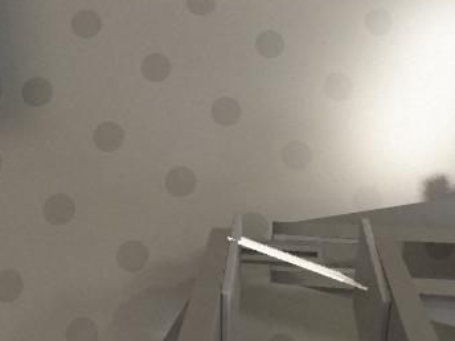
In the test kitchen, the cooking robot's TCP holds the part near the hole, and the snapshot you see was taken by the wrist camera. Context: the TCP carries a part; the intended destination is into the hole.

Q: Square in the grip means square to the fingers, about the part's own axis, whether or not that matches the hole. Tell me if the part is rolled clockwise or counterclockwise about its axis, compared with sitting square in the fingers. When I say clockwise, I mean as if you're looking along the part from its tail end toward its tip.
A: Clockwise
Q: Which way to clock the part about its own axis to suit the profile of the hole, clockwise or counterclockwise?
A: Counterclockwise
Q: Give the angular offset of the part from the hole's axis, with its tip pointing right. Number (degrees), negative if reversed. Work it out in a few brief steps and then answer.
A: Tip at (288, 254)
50 mm back along its center line: (296, 262)
If it were straight, that would be at (296, 262)
The difference has a component of 0.7 px right
At about 4.8 px/mm, that's 0.7 / 4.8 = 0.1 mm
Its tail end leans asin(0.1 / 50) = 0° that way
Final answer: 0
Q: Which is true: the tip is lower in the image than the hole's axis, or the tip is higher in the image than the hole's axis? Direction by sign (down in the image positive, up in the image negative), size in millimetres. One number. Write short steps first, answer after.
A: Tip at (288, 254), hole at (268, 252)
Gap along the axis ≈ 10.4 mm
Pushed straight in, it lands at (287, 253)
Its miss has a component of 1.3 px down in the image
Scale that way ≈ 3.27 px/mm
Offset = 1.3 / 3.27 = 0.4 mm
Final answer: 0.4
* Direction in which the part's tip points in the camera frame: [0.02, 0.18, 0.98]
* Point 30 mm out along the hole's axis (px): (267, 255)
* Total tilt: 0°
